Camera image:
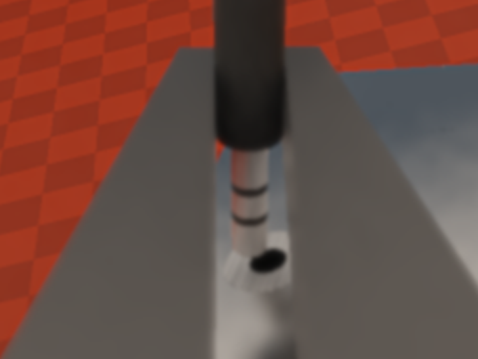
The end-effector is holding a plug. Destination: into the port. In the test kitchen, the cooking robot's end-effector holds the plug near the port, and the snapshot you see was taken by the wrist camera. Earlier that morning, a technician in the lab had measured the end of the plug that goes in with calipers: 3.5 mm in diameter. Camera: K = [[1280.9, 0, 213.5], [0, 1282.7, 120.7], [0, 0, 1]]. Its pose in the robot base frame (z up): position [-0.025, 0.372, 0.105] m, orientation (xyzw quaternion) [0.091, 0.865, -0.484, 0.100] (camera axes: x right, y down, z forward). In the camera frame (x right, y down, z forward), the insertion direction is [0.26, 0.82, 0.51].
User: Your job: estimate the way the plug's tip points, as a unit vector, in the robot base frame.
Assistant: [0.25, -0.02, -0.97]
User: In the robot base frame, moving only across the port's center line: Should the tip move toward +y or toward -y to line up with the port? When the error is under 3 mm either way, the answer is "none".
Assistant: none
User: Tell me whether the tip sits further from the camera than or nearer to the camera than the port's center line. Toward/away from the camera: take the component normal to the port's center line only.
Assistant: Further
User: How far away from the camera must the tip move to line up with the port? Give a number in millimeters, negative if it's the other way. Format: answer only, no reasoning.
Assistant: -0.8
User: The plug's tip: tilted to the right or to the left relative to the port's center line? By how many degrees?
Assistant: Left, 14°
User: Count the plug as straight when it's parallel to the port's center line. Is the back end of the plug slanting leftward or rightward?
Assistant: It slants rightward.
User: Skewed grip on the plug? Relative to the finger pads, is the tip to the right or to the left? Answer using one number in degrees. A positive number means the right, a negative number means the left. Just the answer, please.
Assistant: 0
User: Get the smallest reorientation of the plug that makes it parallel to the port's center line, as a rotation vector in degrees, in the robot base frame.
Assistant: [1, 14, 0]
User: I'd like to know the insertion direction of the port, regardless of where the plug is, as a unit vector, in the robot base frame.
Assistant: [0.00, 0.00, -1.00]
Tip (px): (249, 249)
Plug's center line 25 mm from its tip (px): (249, 30)
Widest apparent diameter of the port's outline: 40 px
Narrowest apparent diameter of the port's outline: 24 px
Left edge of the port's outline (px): (249, 267)
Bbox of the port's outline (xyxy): [249, 248, 287, 274]
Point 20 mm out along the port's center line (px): (216, 96)
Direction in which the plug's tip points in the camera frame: [0.02, 0.85, 0.53]
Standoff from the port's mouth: 1.5 mm
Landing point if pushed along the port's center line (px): (253, 260)
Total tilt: 14°
